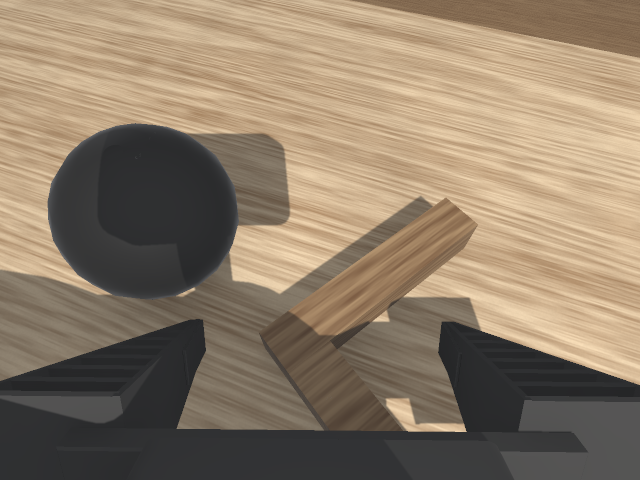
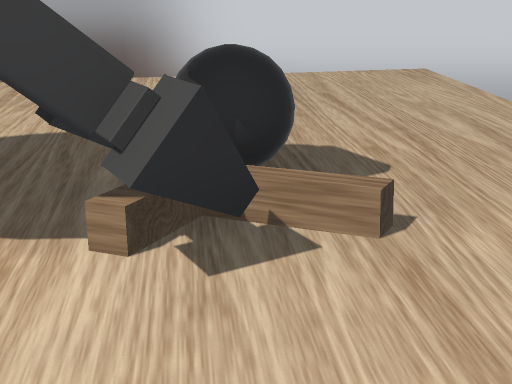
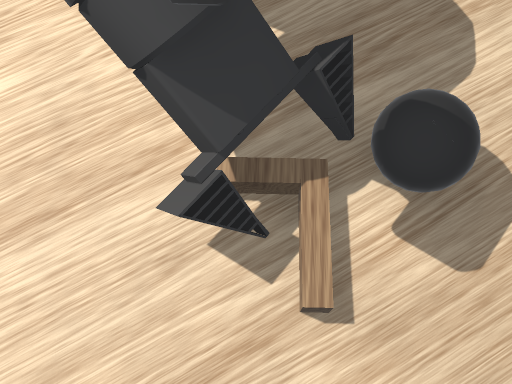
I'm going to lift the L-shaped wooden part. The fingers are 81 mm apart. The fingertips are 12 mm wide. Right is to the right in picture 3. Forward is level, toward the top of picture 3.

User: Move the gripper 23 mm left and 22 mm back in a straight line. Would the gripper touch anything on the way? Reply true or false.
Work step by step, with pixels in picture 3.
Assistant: Path of the gripper's tip: [306, 184] to [269, 217]
Height above the table: 16 mm to 16 mm
After 20 mm, a finger hits the L-shaped wooden part at [326, 159].
Answer: true
